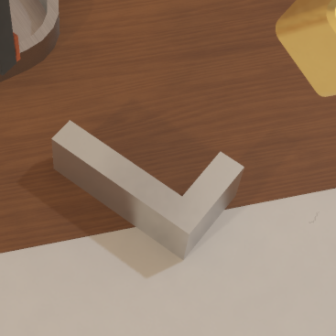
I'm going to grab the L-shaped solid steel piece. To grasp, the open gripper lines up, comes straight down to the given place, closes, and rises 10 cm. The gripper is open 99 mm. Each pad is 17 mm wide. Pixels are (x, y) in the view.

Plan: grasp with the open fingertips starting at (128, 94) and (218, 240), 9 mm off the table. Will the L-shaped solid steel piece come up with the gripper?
Yes.
